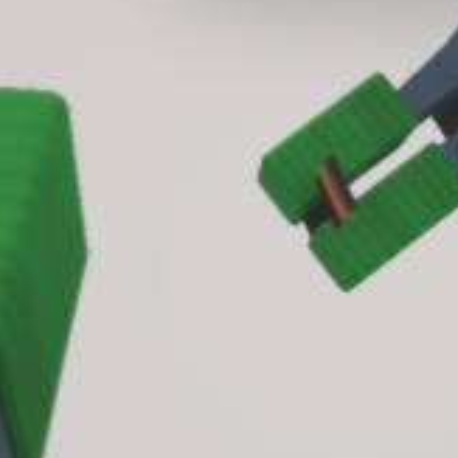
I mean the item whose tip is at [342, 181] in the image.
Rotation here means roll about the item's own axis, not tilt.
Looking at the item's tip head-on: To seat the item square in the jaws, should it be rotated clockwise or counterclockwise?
counterclockwise
